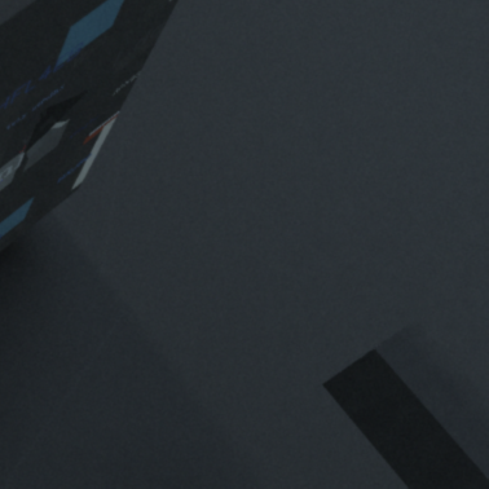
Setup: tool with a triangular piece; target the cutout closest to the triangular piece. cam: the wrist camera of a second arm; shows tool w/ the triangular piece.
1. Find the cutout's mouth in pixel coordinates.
(54, 121)

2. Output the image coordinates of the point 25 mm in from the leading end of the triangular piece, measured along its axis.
(472, 468)

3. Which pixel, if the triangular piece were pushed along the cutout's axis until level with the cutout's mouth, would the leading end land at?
(96, 92)

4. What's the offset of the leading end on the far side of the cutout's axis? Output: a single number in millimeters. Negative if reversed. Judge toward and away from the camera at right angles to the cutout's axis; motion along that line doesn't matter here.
8

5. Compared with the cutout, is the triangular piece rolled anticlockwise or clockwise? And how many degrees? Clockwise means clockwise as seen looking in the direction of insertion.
clockwise, 2°

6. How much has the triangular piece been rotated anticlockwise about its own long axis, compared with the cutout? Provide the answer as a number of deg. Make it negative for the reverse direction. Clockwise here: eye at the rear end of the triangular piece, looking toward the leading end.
-2

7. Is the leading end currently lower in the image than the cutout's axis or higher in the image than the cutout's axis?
higher

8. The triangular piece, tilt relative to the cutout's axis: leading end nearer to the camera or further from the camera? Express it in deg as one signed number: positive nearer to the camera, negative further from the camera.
-4

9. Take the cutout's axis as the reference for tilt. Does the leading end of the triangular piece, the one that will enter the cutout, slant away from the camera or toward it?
away

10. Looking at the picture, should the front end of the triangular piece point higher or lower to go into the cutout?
lower

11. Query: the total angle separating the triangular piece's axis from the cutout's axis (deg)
8°
